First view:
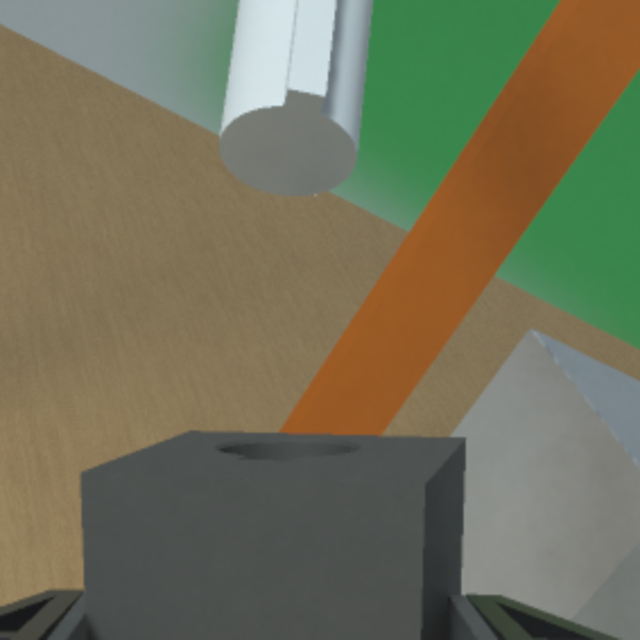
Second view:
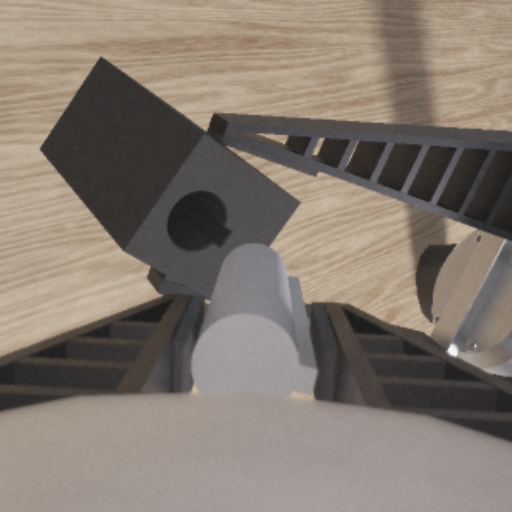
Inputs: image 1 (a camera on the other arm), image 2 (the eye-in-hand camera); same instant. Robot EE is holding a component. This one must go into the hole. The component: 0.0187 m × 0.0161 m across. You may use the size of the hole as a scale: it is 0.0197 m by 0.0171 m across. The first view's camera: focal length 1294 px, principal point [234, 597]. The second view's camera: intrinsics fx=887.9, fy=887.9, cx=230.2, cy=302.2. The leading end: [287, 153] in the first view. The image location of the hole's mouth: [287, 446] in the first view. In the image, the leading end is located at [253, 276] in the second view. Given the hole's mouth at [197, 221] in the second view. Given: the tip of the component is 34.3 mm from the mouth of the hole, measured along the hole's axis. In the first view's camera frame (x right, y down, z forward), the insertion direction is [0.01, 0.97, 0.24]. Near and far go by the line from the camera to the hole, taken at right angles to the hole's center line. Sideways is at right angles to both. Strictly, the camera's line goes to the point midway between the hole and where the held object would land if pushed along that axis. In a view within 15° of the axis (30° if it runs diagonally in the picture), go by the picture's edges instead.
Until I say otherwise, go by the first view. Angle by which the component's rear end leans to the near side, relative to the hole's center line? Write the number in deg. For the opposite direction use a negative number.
-33.1
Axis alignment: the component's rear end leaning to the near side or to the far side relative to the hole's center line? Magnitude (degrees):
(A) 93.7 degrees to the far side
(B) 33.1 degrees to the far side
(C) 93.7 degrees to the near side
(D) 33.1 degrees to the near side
B
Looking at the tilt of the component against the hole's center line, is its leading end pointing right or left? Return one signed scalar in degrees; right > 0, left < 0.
-5.7
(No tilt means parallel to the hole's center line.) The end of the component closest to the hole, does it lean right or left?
It leans left.
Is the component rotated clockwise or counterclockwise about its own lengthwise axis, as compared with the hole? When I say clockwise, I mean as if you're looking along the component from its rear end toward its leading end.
Counterclockwise
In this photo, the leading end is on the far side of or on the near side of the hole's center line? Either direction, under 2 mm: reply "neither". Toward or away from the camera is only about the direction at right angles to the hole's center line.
neither
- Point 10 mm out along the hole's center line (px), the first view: [288, 364]
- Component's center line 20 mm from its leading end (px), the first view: [304, 16]
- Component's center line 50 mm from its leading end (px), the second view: [249, 321]
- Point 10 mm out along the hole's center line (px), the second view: [212, 236]
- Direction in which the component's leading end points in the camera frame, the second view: [0.04, -0.19, 0.98]
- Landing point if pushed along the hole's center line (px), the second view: [195, 221]
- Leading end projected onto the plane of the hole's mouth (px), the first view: [287, 446]
